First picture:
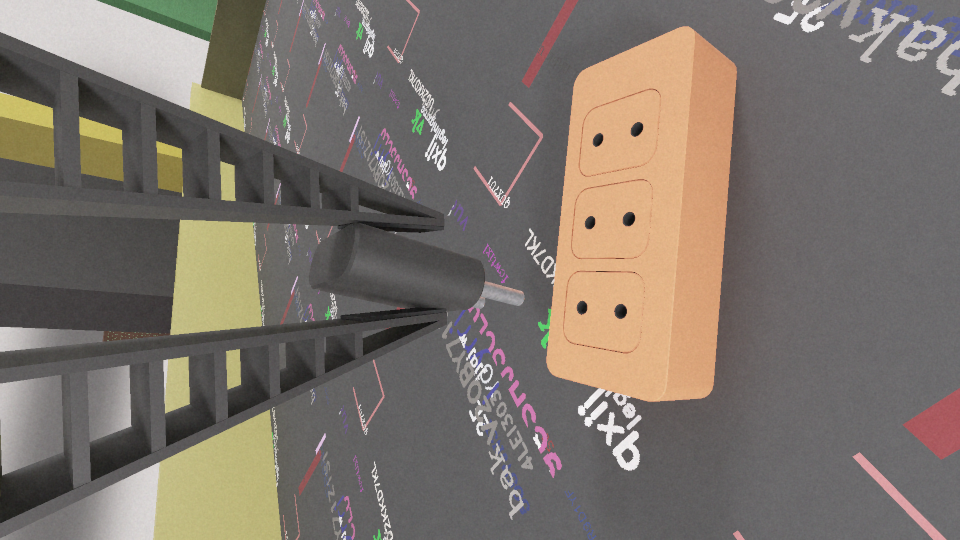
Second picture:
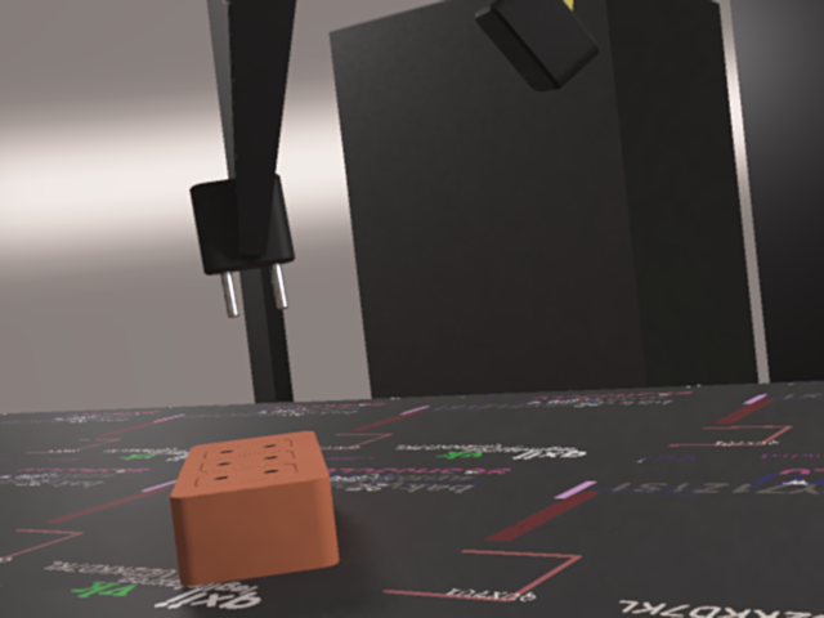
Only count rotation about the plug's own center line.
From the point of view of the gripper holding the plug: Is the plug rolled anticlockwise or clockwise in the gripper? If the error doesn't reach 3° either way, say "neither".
anticlockwise

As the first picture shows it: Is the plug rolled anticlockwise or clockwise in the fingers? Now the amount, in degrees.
5.8° anticlockwise

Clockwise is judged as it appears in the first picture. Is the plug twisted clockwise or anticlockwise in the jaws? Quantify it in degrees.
5.8° anticlockwise

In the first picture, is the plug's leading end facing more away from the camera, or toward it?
away
